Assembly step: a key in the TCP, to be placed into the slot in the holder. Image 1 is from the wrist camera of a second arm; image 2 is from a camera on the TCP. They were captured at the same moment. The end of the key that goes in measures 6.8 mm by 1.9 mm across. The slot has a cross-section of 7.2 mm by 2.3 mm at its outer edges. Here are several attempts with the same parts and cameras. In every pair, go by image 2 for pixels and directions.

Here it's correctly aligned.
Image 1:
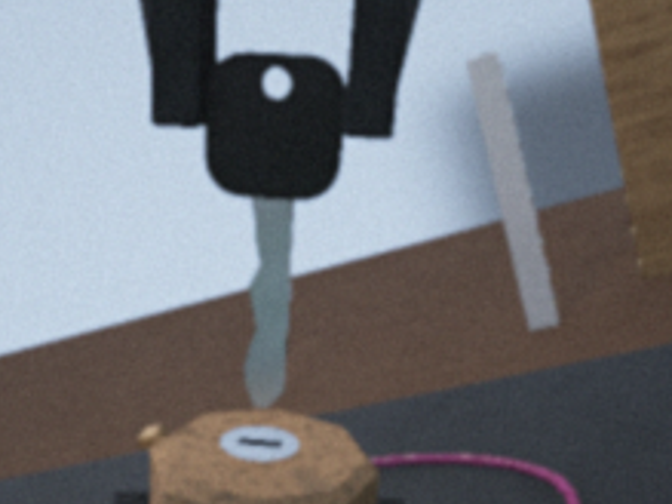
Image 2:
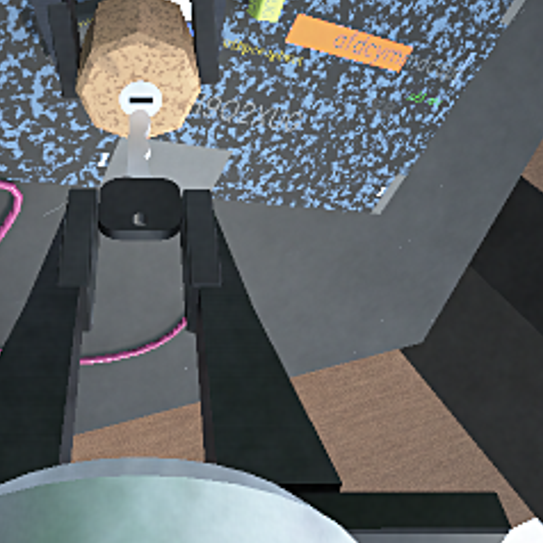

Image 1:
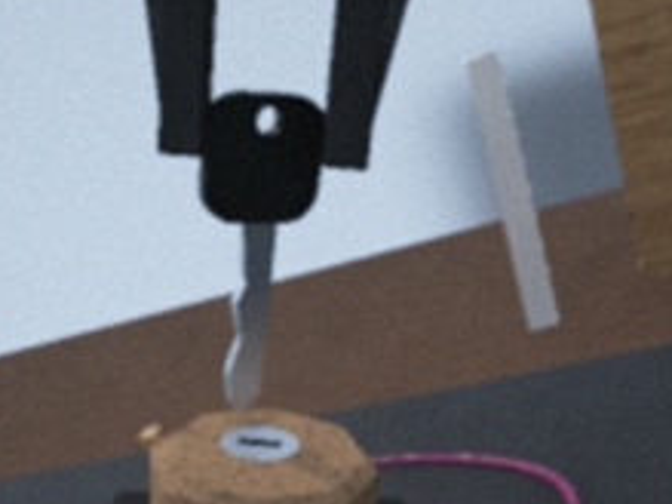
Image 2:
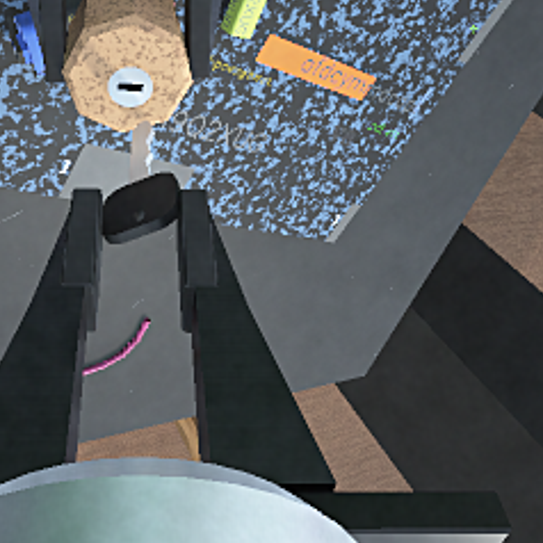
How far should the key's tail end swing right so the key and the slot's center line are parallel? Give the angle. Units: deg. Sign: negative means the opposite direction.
3

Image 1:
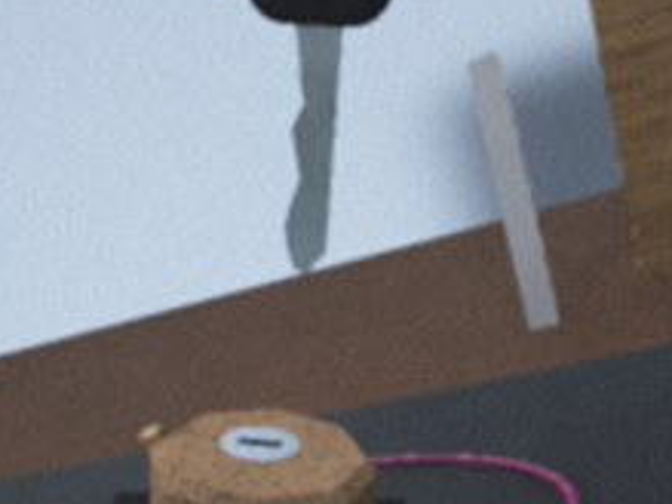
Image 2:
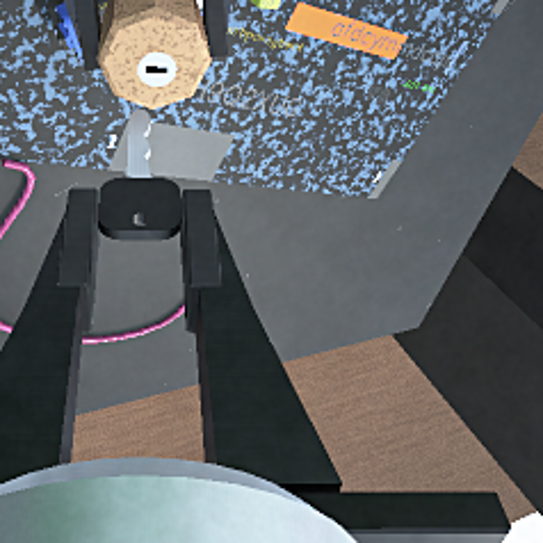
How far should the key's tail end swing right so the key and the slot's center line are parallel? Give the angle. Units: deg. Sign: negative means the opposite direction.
0

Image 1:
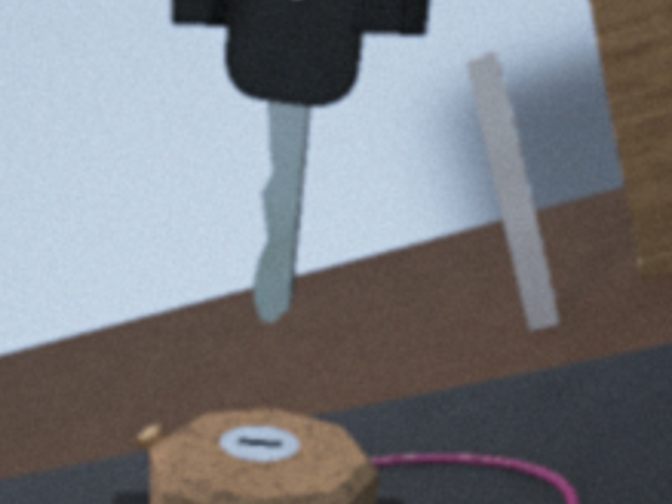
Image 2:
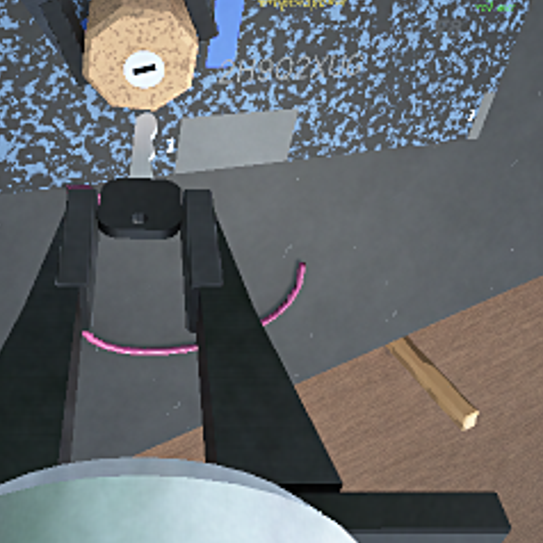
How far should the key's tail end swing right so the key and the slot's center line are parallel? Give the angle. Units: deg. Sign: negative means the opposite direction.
3
